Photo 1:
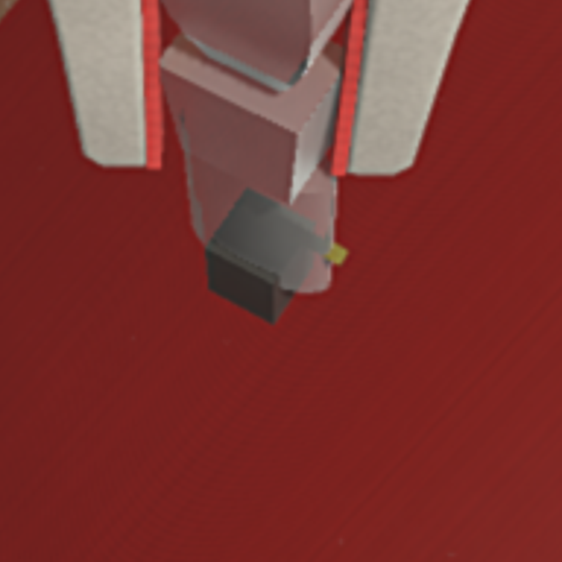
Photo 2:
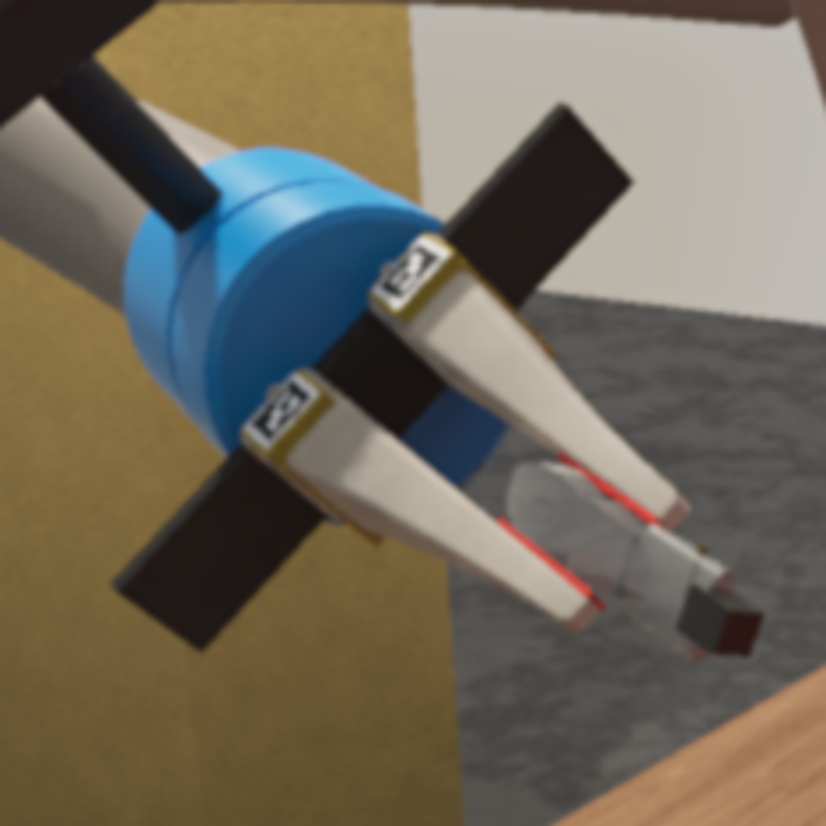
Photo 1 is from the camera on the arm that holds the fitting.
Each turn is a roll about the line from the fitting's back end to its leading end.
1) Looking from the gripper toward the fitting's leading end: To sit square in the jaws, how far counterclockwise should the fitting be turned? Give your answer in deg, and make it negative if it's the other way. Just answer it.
29
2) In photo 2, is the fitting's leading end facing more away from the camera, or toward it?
Toward
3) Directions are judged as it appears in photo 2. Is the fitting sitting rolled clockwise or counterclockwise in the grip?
Counterclockwise
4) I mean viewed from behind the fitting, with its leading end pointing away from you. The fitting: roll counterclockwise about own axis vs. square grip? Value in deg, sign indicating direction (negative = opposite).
-29
